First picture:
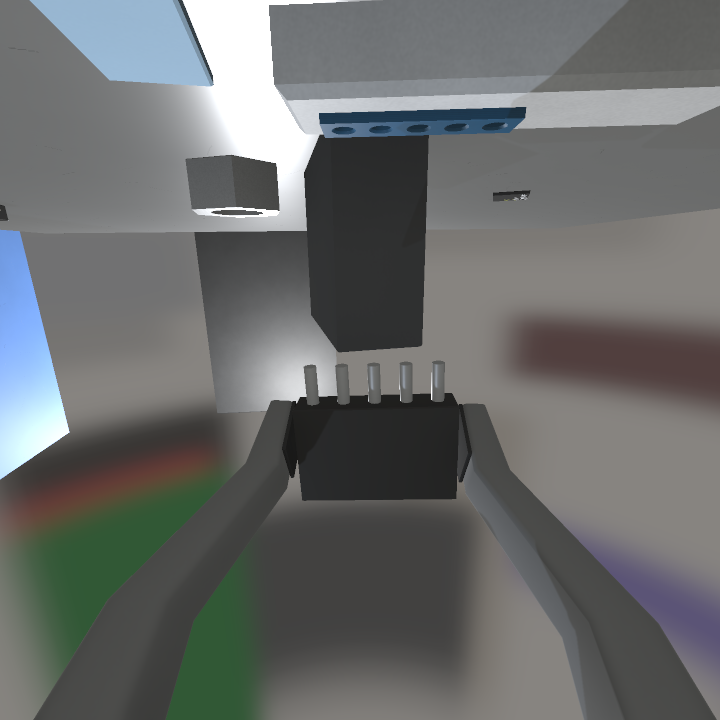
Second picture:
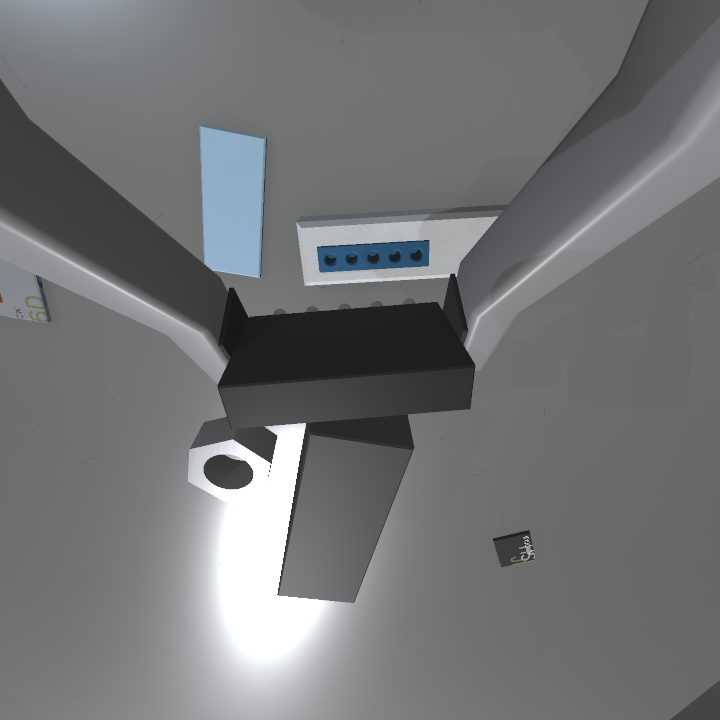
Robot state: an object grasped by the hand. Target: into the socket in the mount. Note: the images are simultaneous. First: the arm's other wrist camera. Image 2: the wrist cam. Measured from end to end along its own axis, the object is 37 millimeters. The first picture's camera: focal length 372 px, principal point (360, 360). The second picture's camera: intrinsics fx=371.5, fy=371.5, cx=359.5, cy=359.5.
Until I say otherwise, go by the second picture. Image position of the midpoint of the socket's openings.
(373, 257)
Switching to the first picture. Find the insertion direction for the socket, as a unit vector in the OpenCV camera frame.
[-0.01, -0.96, -0.27]
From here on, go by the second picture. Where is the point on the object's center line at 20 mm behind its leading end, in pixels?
(346, 349)
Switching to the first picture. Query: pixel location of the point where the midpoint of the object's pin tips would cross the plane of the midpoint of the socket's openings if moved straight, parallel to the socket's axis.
(372, 128)
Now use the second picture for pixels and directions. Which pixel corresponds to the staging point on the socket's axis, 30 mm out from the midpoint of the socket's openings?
(378, 283)
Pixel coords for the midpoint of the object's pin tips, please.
(344, 309)
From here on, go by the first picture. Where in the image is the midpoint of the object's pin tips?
(373, 364)
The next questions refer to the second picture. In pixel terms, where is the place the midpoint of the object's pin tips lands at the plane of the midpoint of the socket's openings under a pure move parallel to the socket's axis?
(346, 255)
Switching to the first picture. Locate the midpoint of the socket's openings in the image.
(418, 128)
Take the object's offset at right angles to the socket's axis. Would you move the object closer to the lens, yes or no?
No
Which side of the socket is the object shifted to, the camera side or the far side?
The camera side, 1.6 mm.
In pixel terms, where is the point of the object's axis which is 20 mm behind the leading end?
(376, 436)
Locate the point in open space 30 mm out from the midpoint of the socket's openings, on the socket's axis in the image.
(415, 273)
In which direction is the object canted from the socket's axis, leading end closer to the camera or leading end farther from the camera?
closer
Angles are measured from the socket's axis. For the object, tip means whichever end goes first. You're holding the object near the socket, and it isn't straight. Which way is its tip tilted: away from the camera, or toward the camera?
toward
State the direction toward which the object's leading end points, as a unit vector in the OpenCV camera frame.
[-0.05, -0.96, -0.29]
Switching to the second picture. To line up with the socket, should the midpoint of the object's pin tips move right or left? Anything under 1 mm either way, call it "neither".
right
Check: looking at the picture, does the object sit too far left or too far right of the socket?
Too far left
